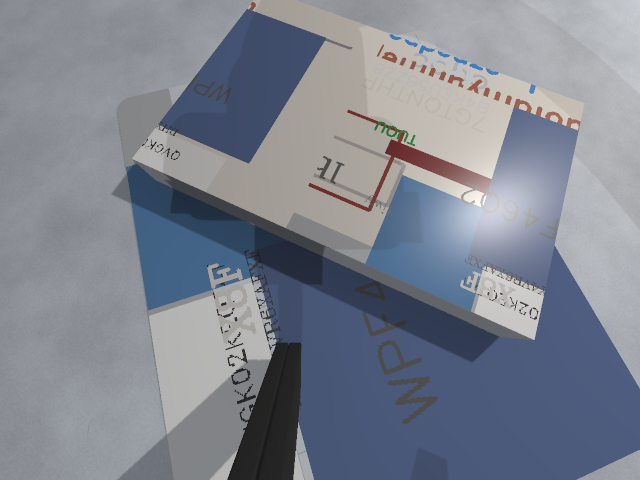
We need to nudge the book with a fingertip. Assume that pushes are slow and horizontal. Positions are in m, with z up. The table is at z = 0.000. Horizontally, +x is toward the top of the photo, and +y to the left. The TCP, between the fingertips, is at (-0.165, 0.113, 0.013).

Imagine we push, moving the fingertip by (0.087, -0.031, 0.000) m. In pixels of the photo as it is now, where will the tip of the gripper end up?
(355, 183)

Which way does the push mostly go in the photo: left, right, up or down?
up

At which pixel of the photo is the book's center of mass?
(367, 142)

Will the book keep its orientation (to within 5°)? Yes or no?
Yes
